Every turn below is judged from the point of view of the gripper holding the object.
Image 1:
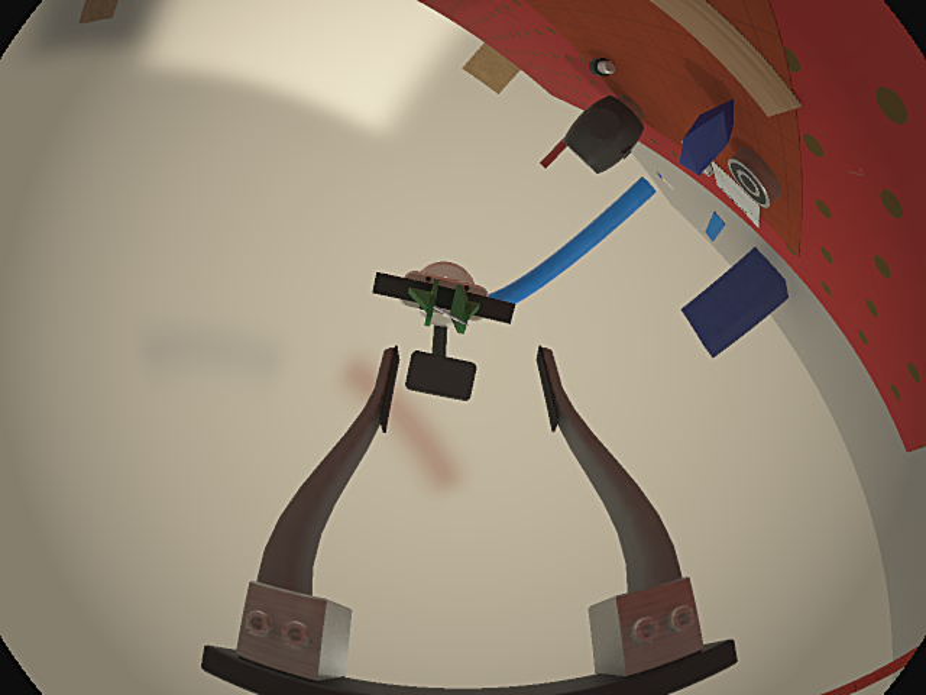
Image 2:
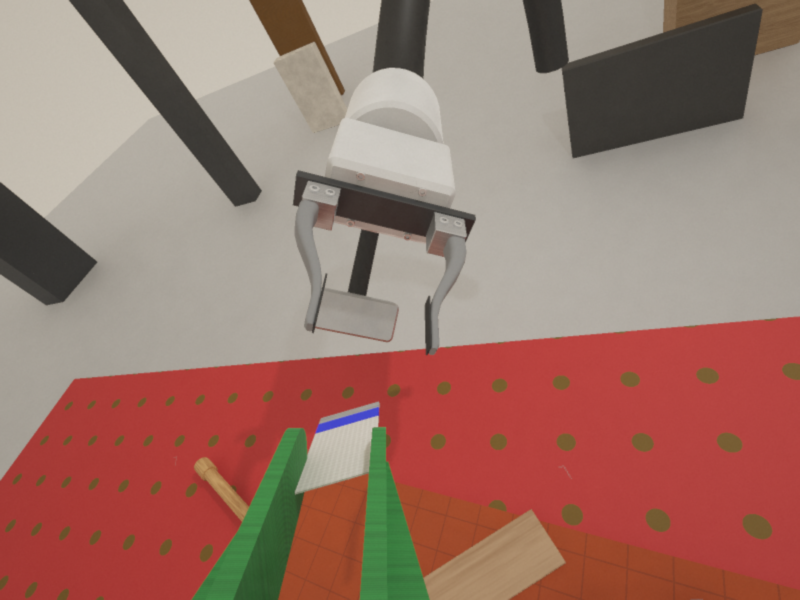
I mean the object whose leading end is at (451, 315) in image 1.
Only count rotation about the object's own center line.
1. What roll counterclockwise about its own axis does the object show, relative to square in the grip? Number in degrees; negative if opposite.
+16
